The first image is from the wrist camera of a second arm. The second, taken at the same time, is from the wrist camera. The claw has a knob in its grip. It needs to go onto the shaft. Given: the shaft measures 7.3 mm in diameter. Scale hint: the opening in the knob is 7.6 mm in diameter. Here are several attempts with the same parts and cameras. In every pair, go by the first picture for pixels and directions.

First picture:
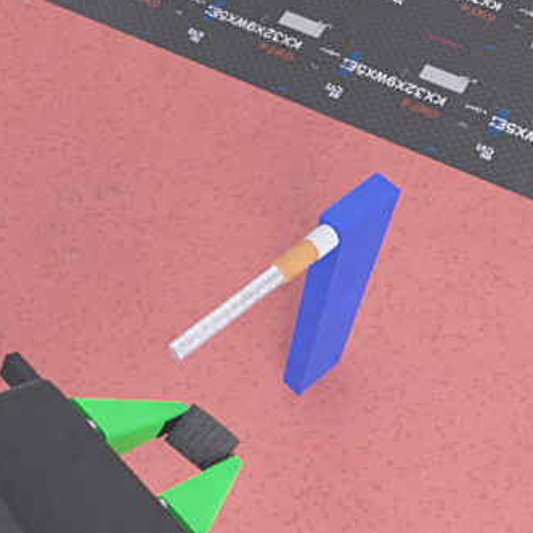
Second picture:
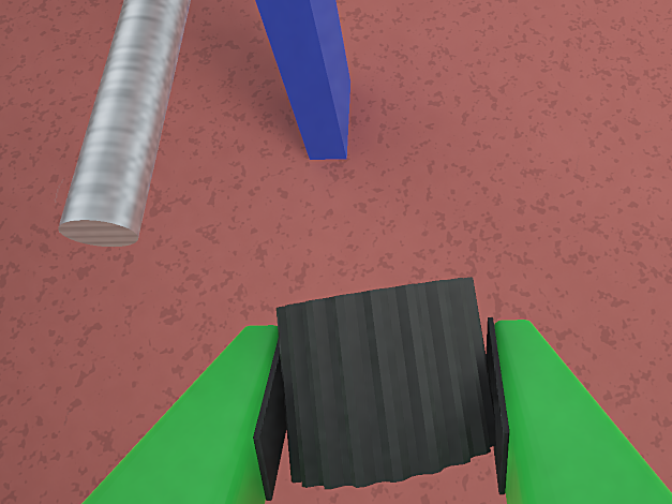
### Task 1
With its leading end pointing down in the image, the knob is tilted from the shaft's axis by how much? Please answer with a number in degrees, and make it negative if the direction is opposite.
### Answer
-12.4

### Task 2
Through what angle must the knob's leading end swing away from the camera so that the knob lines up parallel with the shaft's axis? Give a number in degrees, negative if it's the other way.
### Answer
11.6
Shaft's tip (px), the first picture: (174,353)

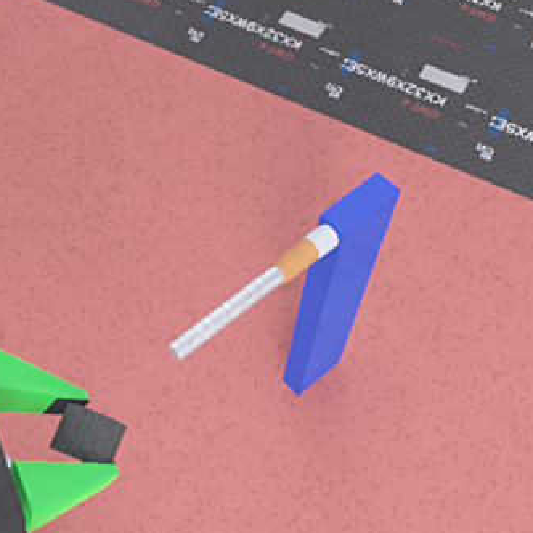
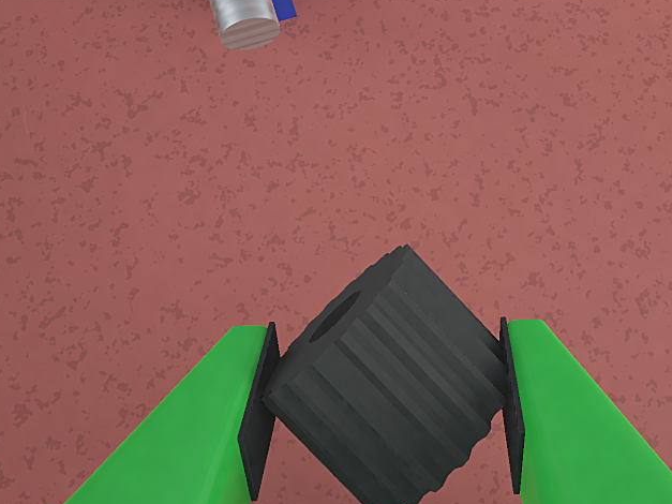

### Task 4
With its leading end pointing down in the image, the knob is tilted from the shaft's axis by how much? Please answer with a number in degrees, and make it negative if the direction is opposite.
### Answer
-29.7

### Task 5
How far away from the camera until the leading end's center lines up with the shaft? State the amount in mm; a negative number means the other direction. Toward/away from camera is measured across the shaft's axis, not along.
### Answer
-2
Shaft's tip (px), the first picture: (174,353)

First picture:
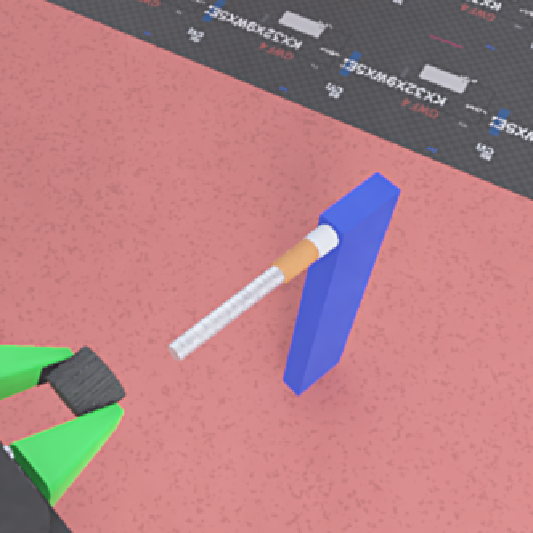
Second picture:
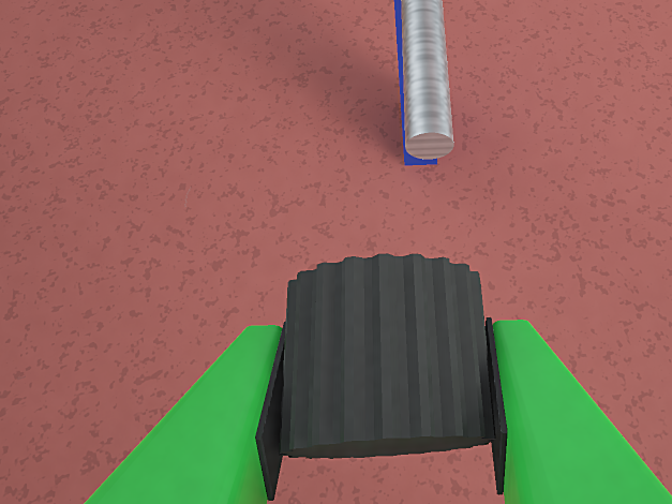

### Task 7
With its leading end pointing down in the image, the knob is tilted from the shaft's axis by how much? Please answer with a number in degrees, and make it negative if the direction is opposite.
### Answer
-2.6

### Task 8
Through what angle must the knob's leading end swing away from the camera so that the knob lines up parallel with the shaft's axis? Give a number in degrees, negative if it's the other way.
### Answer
3.6

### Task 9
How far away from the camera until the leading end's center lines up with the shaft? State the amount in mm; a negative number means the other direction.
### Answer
6
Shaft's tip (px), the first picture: (174,353)

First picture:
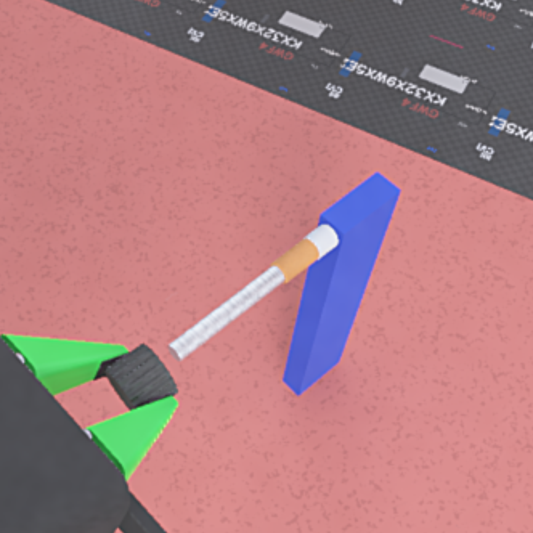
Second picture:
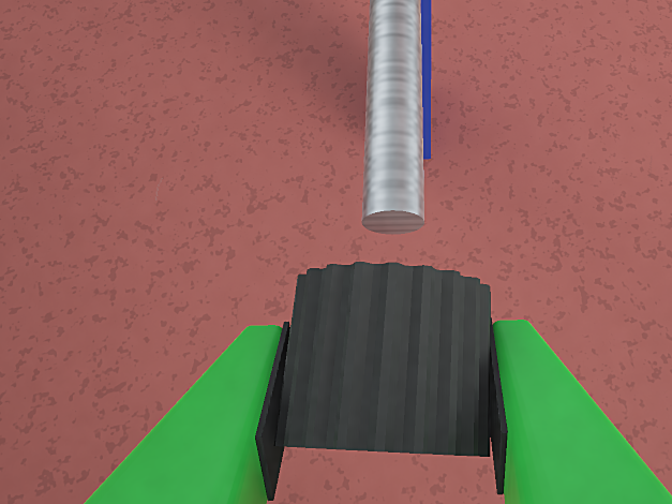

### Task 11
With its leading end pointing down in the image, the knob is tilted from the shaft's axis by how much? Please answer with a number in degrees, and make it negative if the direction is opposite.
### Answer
1.9

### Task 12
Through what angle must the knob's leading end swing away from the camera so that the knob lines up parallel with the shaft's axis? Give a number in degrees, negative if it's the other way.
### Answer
5.3

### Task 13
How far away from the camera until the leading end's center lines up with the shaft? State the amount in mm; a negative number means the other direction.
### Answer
-2
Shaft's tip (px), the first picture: (174,353)
